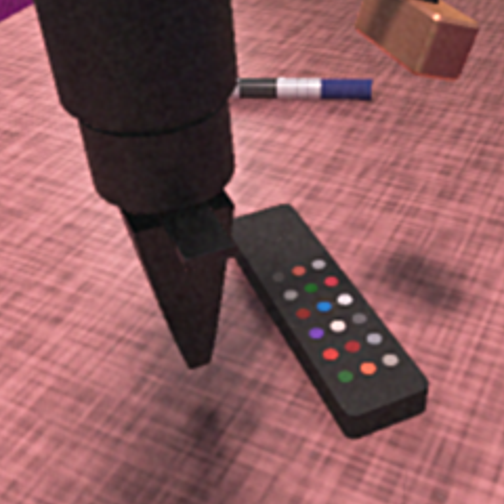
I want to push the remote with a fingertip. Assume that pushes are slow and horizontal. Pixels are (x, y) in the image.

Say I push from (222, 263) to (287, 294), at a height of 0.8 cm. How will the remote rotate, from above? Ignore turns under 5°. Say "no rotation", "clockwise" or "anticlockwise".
clockwise
